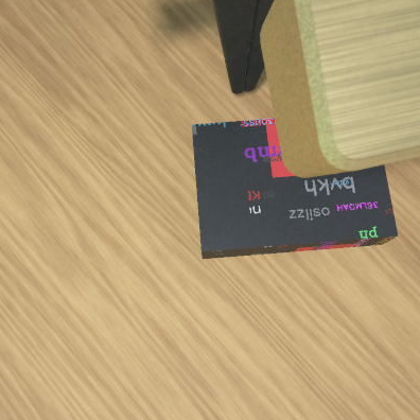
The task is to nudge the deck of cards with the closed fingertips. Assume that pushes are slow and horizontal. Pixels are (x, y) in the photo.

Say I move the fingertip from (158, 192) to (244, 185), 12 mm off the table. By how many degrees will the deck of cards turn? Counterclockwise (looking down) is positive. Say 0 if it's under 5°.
0
